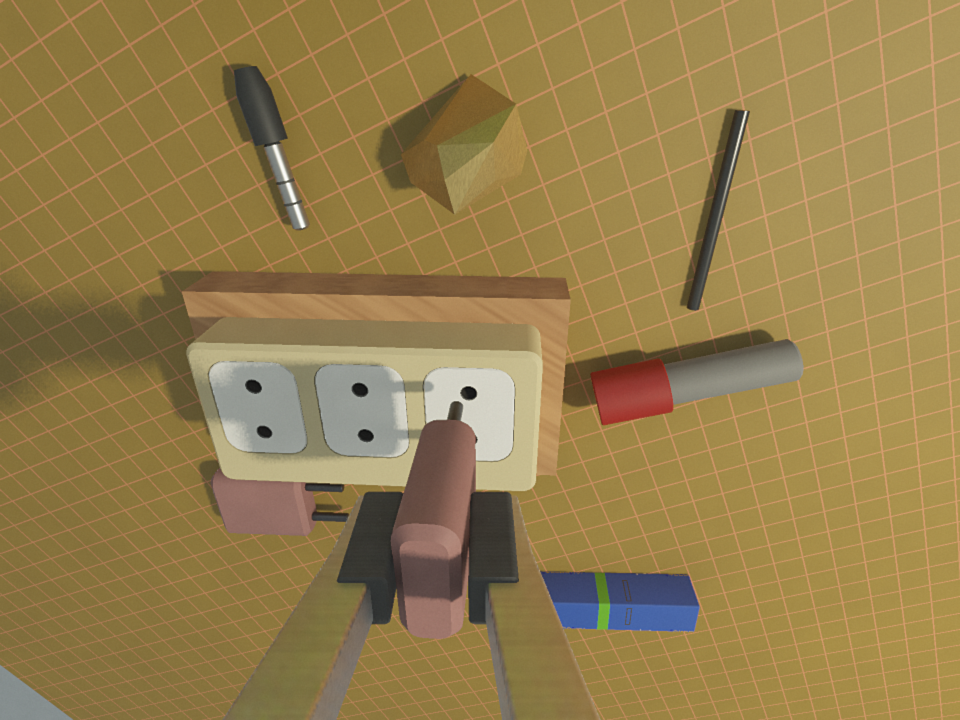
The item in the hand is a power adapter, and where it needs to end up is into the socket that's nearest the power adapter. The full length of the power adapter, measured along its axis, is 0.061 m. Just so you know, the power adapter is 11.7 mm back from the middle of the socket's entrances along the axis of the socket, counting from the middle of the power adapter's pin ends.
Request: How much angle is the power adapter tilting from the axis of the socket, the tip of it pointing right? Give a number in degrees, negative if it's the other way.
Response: 1
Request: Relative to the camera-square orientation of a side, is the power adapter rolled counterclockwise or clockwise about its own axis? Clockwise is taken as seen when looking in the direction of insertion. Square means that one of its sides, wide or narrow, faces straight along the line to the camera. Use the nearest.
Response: Counterclockwise
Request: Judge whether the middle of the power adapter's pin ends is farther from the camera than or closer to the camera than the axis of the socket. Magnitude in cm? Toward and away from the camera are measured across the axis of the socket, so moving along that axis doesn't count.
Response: 0.22 cm closer
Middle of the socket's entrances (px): [469, 416]
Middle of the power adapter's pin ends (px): [457, 430]
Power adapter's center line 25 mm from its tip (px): [447, 483]
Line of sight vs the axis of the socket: 35°
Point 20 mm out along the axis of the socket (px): [463, 453]
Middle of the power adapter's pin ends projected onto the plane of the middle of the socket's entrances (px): [461, 410]
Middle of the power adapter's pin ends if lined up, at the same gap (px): [466, 437]
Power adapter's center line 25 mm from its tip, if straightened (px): [448, 483]
